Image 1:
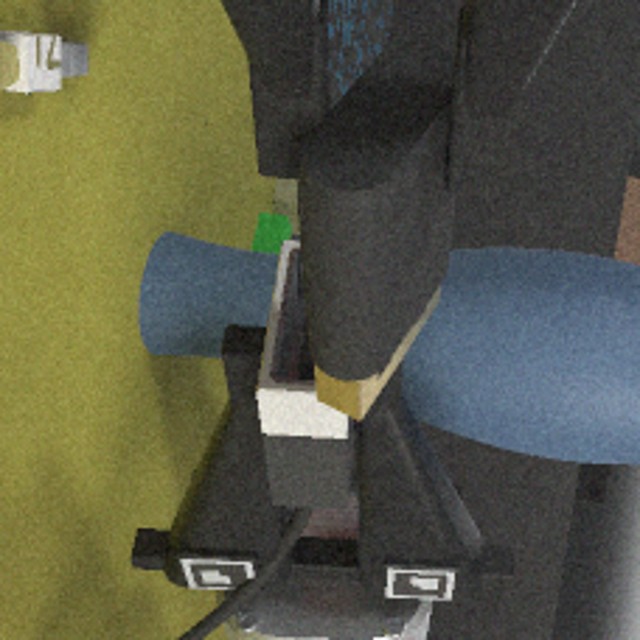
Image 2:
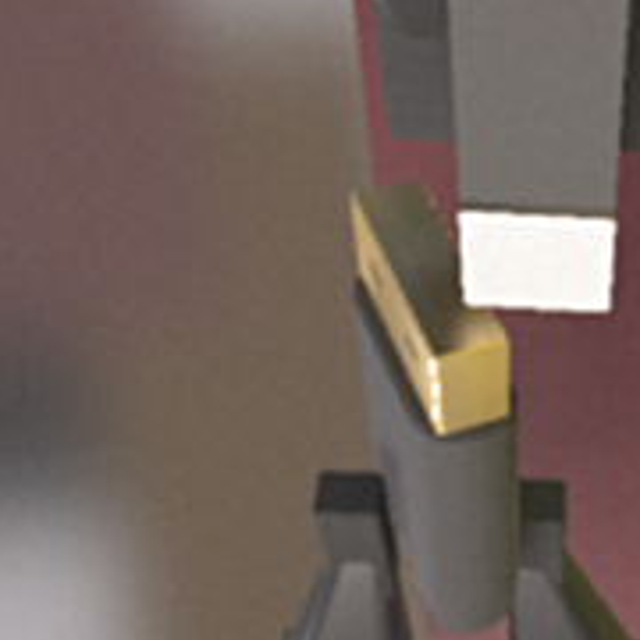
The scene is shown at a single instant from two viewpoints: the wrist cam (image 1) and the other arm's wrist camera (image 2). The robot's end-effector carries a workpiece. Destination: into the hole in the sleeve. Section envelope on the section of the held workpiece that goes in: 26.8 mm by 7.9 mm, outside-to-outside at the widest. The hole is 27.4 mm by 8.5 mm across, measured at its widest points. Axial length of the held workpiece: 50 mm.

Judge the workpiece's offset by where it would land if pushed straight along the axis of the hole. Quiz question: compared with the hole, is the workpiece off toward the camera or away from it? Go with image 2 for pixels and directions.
Toward it
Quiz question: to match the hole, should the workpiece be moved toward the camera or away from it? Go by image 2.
Away from it
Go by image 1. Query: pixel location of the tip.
(380, 349)
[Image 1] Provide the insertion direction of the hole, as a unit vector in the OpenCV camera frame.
[-0.12, 0.56, 0.82]
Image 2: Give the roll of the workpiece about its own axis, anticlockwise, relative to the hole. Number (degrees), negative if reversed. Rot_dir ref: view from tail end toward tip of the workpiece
-25
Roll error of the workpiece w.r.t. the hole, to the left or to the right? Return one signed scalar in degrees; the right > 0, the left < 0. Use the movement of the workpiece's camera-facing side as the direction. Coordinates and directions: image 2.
25
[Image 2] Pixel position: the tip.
(426, 262)
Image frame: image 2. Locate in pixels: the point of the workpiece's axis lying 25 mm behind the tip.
(438, 421)
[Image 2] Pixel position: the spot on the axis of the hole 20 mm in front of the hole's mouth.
(543, 320)
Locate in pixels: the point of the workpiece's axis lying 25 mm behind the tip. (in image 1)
(382, 249)
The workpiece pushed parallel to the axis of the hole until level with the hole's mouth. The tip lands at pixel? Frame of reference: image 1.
(380, 358)
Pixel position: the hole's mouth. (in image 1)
(312, 313)
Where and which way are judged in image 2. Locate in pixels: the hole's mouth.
(544, 195)
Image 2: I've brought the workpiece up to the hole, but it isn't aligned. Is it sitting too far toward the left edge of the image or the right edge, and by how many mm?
The left edge, 12.5 mm
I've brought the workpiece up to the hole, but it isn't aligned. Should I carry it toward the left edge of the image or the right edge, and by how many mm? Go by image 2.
The right edge, 12.5 mm
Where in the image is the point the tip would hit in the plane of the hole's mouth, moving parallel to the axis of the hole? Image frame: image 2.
(424, 245)
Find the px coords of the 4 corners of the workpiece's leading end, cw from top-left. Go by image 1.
(398, 282), (440, 301), (360, 422), (315, 400)
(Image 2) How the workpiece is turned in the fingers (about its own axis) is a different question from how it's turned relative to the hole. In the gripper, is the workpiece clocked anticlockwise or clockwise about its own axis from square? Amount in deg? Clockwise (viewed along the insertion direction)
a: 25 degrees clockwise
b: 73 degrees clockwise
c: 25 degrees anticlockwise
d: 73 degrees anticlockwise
a
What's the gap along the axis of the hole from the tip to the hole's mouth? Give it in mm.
2.6 mm
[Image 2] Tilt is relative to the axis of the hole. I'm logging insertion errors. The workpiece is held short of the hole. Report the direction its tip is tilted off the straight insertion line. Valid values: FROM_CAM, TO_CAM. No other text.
FROM_CAM
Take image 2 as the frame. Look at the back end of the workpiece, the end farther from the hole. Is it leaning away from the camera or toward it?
Toward it
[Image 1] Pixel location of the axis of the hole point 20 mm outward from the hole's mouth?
(307, 228)
